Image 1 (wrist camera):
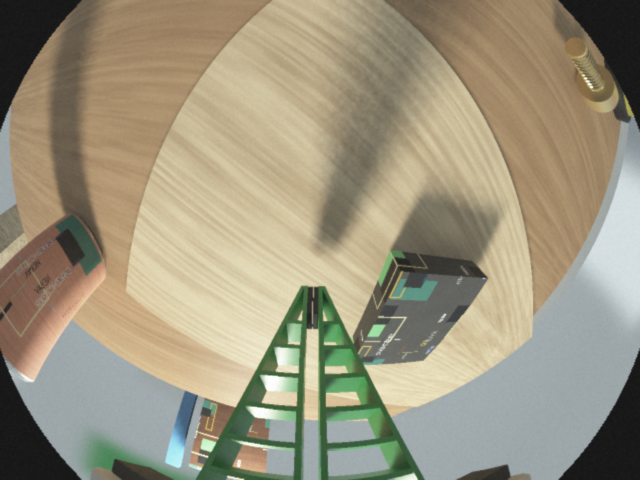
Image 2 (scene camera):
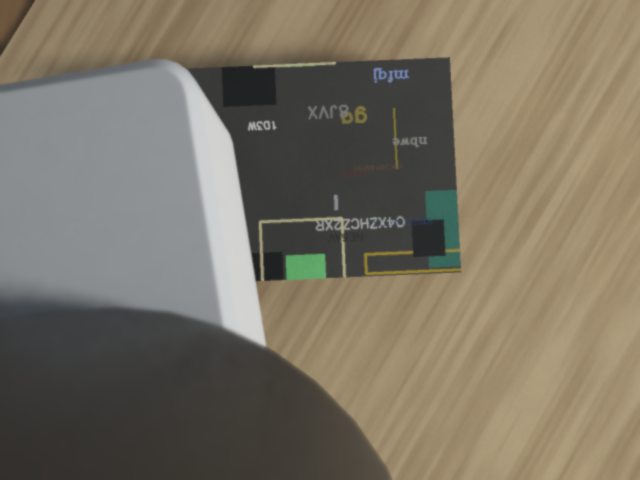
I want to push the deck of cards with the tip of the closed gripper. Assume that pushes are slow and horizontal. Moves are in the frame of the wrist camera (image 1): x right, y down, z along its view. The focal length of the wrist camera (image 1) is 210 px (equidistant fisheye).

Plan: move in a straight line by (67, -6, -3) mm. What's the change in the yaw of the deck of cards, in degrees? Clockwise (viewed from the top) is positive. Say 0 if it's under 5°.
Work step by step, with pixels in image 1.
The push goes from (313, 294) to (441, 279).
In image 1, it goes mostly right.
The center of mass is at (412, 320). Projected to the push's height, it's at (414, 324).
The push's line passes above the center of mass.
Pushing right, above the center of mass, turns it clockwise.
Answer: 35

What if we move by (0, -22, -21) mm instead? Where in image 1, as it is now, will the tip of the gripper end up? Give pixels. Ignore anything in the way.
(311, 251)

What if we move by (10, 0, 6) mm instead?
(333, 291)
